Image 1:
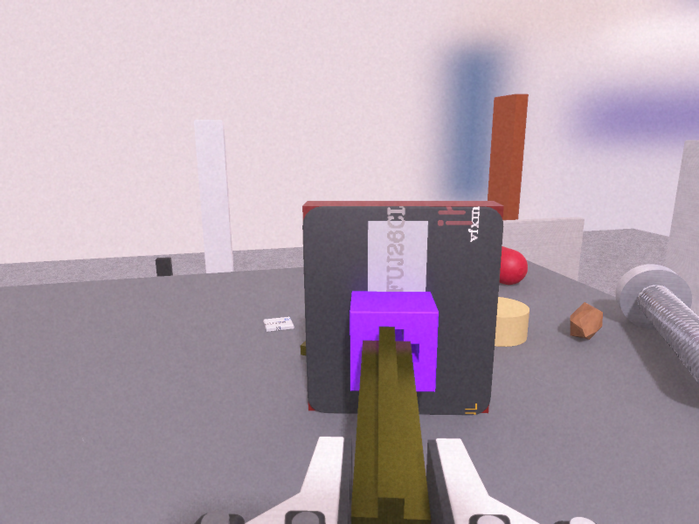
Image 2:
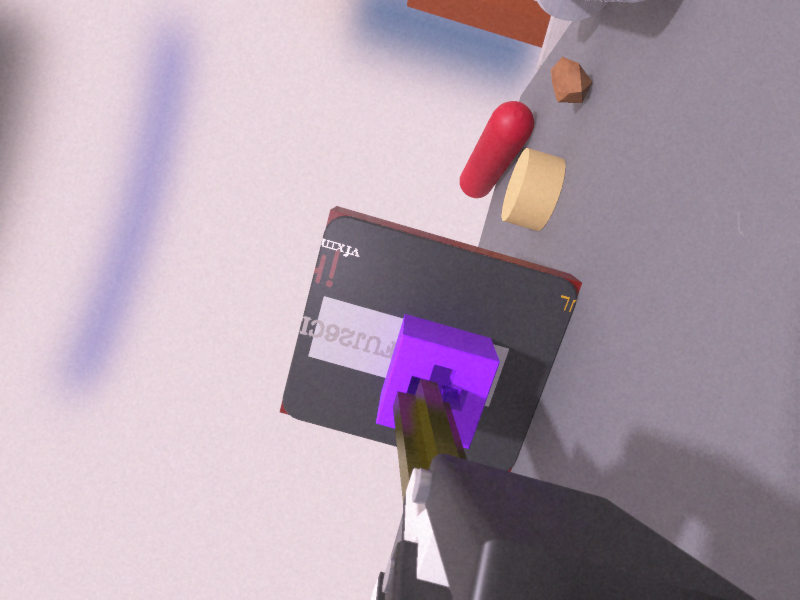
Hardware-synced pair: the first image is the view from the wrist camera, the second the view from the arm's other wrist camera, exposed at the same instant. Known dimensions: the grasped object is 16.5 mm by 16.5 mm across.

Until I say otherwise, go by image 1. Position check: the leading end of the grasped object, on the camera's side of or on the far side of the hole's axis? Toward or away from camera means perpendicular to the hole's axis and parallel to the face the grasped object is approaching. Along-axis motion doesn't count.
camera's side
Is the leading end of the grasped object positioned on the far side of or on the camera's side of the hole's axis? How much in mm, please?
camera's side, 4.6 mm
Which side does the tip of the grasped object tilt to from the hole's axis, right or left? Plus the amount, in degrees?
right, 2 degrees
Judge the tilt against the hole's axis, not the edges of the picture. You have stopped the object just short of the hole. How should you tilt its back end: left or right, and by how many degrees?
Right, 2°
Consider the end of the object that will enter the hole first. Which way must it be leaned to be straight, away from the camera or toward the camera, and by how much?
Away from the camera, 6°
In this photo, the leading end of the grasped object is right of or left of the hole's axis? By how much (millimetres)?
left, 2.3 mm
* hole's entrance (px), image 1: (393, 352)
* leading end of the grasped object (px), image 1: (386, 347)
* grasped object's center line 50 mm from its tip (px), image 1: (388, 453)
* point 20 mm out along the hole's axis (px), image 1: (396, 380)
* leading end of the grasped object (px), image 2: (421, 404)
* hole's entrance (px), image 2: (436, 393)
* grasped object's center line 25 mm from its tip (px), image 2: (430, 451)
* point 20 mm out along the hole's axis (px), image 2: (439, 424)
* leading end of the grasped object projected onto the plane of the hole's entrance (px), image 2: (421, 397)
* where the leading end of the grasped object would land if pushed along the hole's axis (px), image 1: (385, 341)
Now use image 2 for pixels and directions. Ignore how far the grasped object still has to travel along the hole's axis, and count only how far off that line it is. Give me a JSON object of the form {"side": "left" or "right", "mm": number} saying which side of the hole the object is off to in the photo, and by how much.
{"side": "left", "mm": 5.0}
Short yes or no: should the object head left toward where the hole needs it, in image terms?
No
